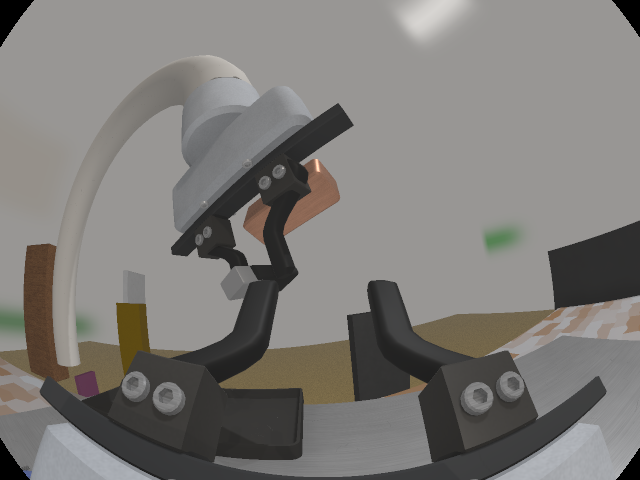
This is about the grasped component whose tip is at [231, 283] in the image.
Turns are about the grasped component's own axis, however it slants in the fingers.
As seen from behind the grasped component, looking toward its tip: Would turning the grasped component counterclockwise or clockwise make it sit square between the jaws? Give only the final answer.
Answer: counterclockwise
